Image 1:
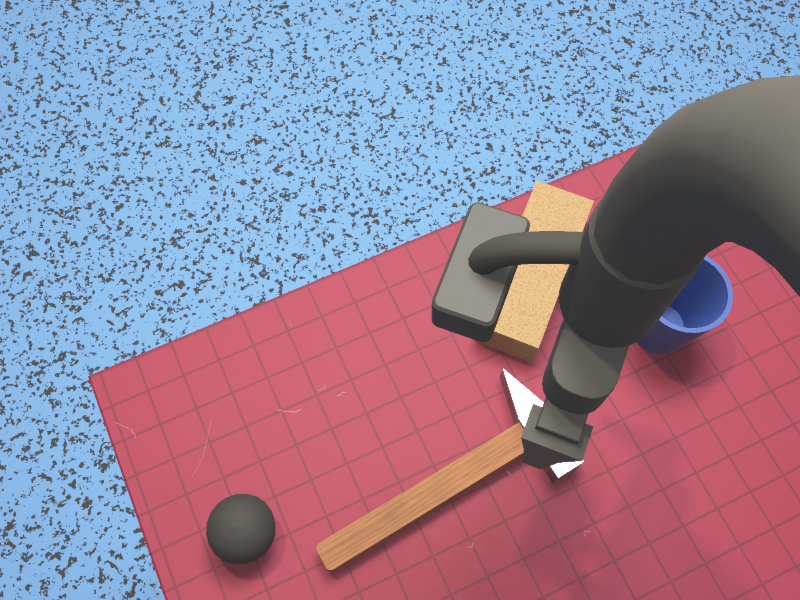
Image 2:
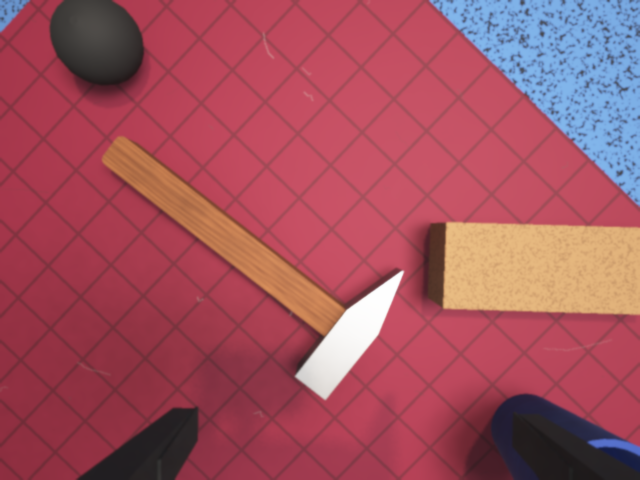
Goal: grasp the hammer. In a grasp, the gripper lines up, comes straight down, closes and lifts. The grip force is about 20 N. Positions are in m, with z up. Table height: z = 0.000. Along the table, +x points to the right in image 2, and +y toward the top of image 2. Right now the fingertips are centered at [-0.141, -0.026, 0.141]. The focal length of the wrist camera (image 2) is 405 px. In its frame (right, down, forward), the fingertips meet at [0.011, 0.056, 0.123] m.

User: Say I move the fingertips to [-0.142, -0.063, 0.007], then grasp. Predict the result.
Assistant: A finger catches its edge, and pushes it aside.
